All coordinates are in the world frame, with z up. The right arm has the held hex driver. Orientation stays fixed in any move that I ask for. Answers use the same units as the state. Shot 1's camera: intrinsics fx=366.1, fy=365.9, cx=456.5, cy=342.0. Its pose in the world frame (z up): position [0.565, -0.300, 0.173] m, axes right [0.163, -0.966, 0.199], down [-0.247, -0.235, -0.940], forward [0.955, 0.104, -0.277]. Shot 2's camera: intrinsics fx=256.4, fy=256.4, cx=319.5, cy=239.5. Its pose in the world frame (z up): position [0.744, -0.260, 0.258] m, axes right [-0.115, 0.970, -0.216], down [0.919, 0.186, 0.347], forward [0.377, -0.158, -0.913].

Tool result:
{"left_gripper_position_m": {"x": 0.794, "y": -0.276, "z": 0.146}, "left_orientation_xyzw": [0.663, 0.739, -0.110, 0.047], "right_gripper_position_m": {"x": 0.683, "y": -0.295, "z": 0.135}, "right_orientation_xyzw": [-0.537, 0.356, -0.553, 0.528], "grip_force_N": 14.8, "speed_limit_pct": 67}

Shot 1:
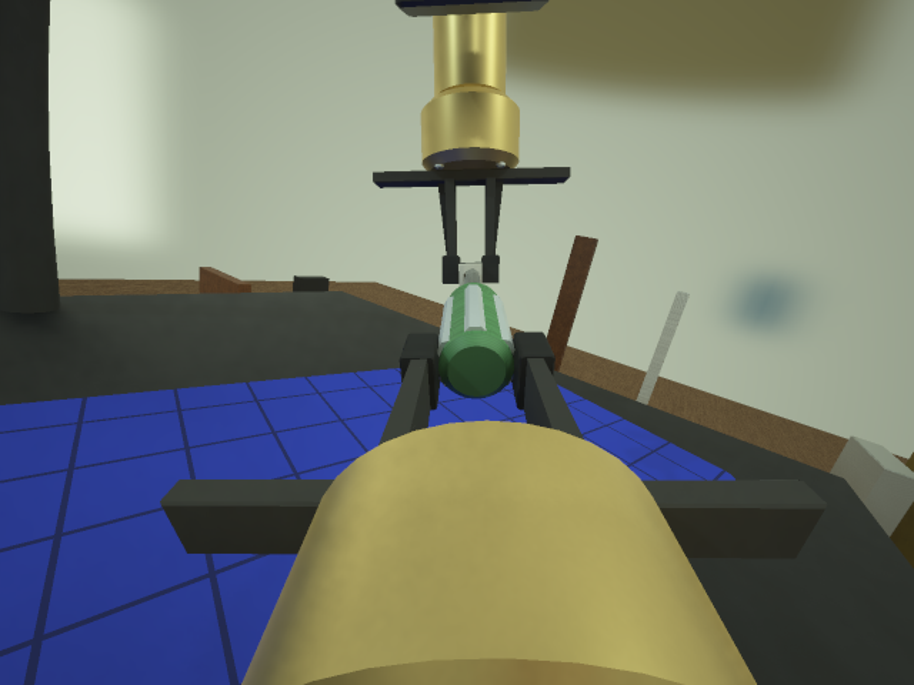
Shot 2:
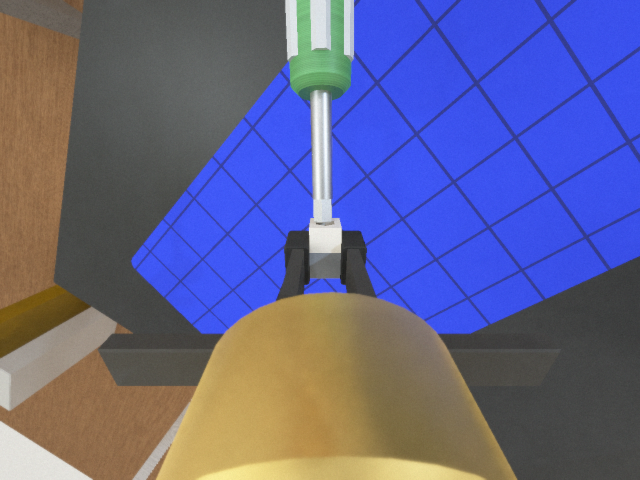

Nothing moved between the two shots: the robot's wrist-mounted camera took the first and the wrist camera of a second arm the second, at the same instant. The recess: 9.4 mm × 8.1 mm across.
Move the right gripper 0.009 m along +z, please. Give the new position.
{"x": 0.683, "y": -0.295, "z": 0.144}

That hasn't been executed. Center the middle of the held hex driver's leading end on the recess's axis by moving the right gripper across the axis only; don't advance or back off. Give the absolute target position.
{"x": 0.683, "y": -0.294, "z": 0.133}
